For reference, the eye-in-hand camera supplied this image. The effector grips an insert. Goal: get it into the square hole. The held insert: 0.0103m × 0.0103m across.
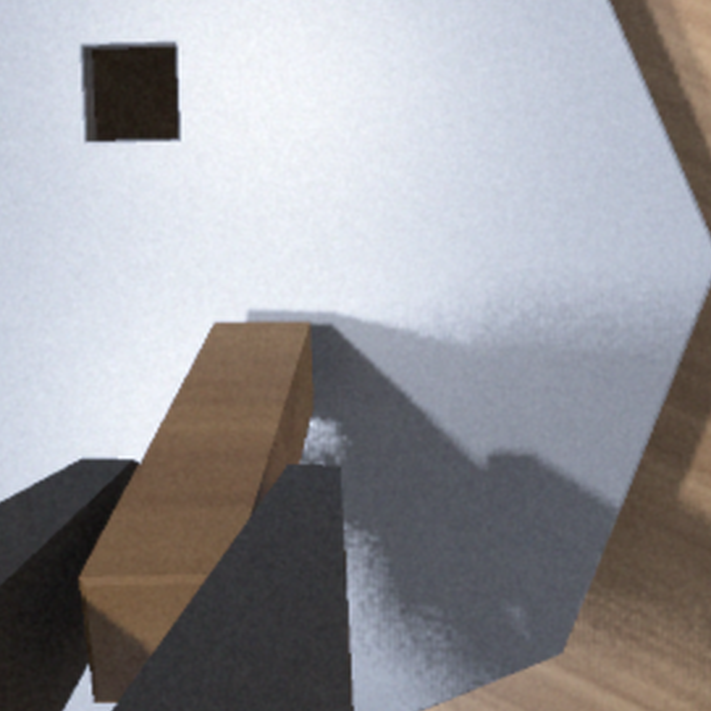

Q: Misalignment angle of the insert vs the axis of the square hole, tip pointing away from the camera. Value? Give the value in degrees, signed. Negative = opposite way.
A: 8

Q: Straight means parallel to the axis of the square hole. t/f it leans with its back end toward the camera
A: true

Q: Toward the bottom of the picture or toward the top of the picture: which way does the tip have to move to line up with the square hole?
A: up

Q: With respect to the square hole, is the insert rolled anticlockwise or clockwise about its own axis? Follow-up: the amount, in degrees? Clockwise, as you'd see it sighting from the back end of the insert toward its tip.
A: 2° clockwise

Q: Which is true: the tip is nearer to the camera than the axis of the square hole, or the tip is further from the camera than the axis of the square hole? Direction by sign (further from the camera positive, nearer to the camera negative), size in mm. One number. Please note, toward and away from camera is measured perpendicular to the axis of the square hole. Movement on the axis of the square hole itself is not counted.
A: -16.1

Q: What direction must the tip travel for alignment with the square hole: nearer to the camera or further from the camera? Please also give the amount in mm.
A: 16.1 mm further

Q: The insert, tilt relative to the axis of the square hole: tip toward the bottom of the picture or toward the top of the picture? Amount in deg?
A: 15° up
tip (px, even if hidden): (265, 363)
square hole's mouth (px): (130, 92)
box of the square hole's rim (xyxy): [81, 42, 179, 141]
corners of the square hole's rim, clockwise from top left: (81, 45), (175, 42), (179, 139), (86, 141)
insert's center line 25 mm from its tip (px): (228, 463)
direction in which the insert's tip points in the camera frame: [-0.09, -0.33, 0.94]
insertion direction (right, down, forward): [0.05, -0.07, 1.00]
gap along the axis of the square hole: 3.4 mm
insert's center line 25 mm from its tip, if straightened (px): (186, 393)
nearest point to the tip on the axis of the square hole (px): (118, 88)
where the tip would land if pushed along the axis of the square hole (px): (273, 360)
